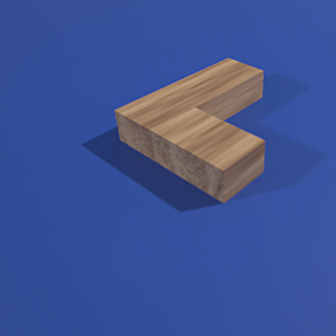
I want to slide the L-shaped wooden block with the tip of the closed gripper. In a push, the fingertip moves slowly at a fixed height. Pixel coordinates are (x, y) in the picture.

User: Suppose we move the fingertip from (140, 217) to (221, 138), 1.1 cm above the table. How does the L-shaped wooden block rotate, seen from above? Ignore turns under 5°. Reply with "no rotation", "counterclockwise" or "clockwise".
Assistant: counterclockwise
